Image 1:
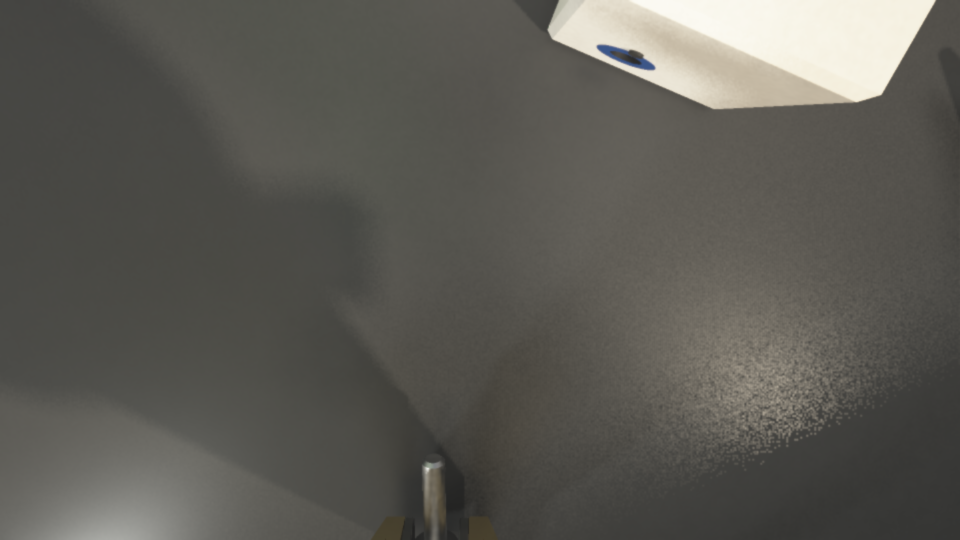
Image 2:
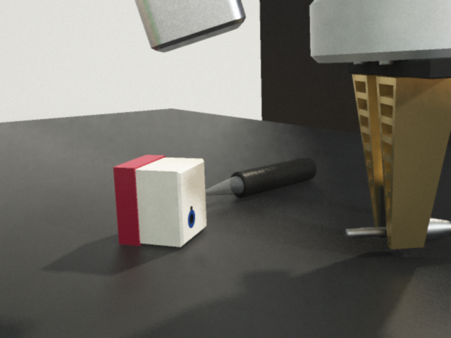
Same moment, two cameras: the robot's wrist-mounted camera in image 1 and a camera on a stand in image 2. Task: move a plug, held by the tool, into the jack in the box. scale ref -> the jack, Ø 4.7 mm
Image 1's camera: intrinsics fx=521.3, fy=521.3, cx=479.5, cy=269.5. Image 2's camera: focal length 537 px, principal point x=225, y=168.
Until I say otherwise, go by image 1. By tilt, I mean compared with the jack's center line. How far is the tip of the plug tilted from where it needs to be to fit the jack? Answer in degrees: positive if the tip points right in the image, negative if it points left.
-21°
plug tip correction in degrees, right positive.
21
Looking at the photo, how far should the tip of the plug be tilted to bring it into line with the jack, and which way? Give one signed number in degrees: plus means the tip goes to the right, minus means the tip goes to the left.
21°
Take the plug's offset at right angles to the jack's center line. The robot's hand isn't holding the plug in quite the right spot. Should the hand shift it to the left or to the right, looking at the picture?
It should shift it to the right.
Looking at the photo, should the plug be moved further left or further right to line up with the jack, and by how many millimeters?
Further right, 2.5 mm
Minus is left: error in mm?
-2.5 mm
